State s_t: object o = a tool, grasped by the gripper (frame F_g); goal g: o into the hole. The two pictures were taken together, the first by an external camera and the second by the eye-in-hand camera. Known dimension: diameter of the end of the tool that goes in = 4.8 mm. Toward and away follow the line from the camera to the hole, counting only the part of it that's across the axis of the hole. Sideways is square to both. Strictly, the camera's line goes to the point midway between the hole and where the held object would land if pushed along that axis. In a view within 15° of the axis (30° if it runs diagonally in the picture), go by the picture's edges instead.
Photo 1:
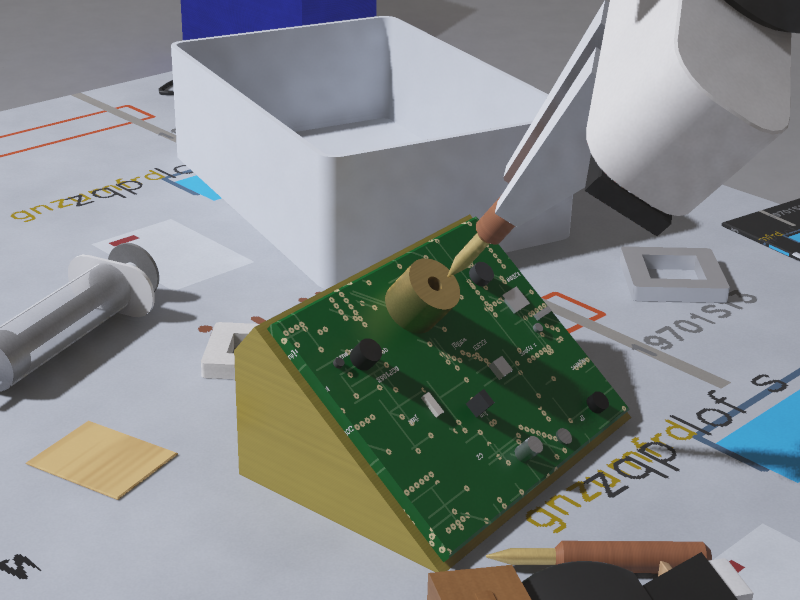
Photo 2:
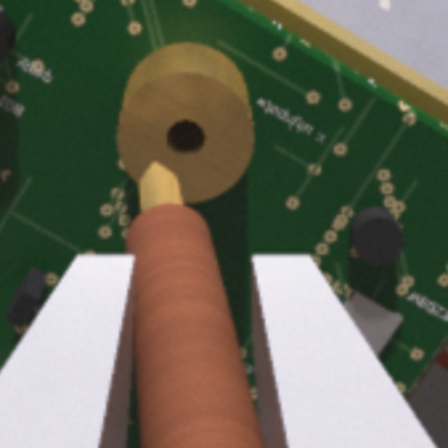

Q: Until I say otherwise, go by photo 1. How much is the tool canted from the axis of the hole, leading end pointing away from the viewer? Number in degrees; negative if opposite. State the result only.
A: -5.5
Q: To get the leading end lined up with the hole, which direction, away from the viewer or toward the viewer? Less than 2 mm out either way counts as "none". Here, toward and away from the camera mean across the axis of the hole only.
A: away
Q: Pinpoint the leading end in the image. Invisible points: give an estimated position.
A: (448, 276)
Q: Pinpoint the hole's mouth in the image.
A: (434, 283)
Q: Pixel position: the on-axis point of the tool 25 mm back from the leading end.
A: (494, 225)
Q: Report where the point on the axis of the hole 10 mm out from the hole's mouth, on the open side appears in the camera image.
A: (452, 266)
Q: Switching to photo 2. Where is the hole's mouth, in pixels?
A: (185, 138)
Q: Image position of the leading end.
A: (154, 164)
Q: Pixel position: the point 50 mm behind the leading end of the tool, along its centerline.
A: (196, 410)
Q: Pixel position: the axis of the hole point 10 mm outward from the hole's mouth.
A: (185, 166)
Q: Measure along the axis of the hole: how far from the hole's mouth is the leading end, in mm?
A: 9 mm
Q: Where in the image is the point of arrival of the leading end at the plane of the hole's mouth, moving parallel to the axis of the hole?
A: (157, 138)
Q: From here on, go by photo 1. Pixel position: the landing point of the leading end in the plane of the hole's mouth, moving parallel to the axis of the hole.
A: (432, 292)
